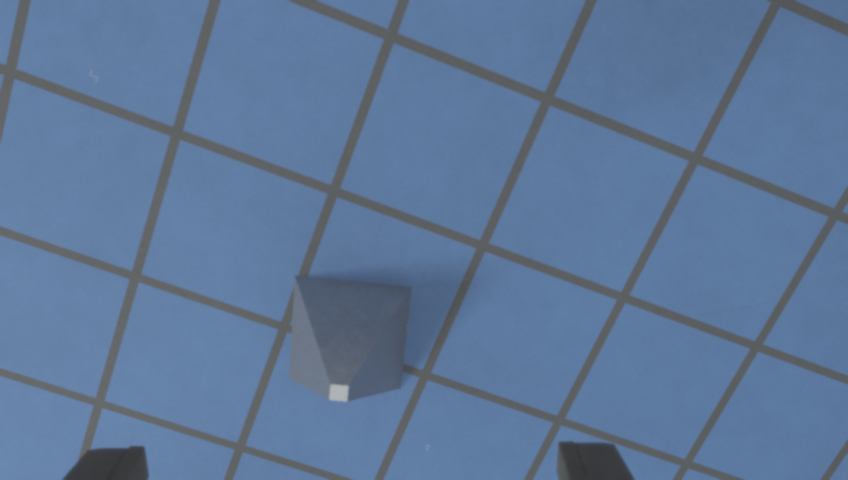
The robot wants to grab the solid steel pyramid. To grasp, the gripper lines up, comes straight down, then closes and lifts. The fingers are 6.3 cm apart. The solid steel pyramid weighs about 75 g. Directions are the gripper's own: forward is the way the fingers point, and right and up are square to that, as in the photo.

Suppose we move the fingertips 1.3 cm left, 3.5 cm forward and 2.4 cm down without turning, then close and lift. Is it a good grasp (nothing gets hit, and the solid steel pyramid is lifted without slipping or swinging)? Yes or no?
No

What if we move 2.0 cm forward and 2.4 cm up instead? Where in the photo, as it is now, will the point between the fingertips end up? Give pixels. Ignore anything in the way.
(356, 267)

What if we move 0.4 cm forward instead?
(352, 444)

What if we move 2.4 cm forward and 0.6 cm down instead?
(363, 406)

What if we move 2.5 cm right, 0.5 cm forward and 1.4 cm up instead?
(515, 362)

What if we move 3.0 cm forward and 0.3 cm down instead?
(365, 377)
